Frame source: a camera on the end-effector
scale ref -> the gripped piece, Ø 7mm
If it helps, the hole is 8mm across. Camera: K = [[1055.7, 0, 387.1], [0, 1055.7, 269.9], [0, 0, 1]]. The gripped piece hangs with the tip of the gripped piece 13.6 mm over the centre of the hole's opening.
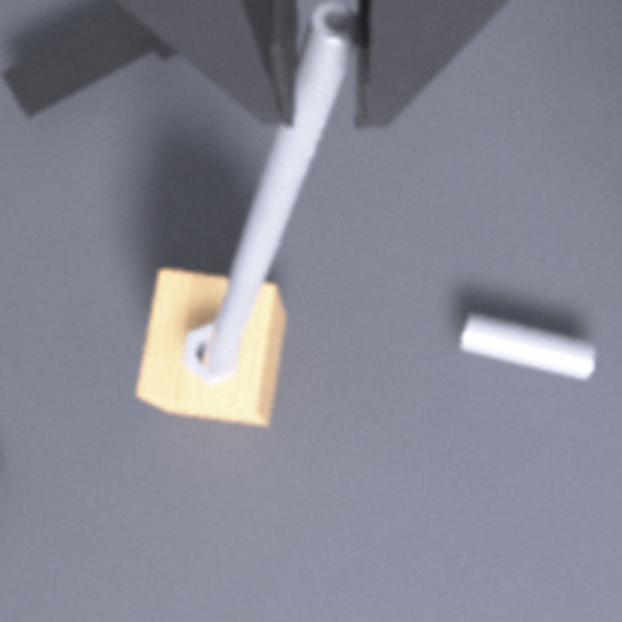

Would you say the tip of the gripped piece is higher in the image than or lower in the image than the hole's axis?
lower
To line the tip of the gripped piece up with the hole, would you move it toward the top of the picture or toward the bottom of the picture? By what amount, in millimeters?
4.4 mm up
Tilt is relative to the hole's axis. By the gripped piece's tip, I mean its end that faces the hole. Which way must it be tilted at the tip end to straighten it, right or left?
right
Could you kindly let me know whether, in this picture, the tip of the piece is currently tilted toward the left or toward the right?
The tip is tilted toward the left.
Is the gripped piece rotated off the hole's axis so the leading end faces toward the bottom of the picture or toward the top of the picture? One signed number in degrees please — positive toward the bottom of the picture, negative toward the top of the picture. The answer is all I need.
13
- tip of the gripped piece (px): [217, 362]
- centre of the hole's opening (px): [210, 352]
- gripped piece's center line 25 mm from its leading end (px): [230, 325]
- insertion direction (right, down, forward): [-0.04, 0.21, 0.98]
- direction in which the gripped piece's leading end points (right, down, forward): [-0.26, 0.42, 0.87]
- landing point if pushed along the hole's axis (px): [223, 368]
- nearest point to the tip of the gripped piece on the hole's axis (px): [204, 344]
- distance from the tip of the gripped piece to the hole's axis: 5.6 mm
